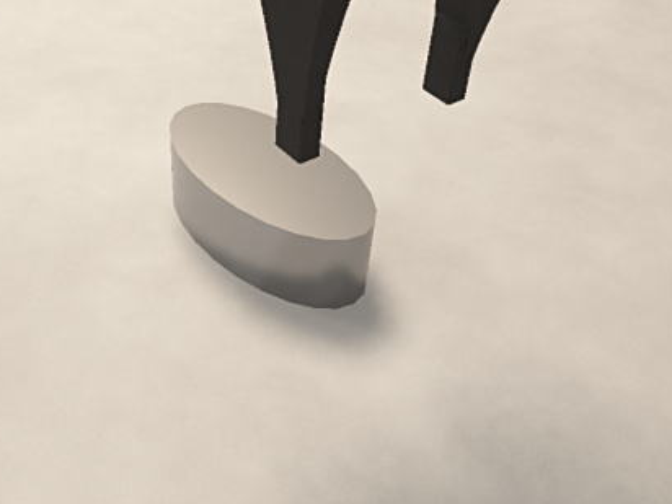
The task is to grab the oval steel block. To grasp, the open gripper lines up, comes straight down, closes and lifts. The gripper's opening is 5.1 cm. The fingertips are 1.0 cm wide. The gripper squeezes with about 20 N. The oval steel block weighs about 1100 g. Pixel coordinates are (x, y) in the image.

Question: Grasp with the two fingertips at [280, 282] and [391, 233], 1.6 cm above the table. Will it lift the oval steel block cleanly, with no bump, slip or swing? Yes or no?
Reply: No
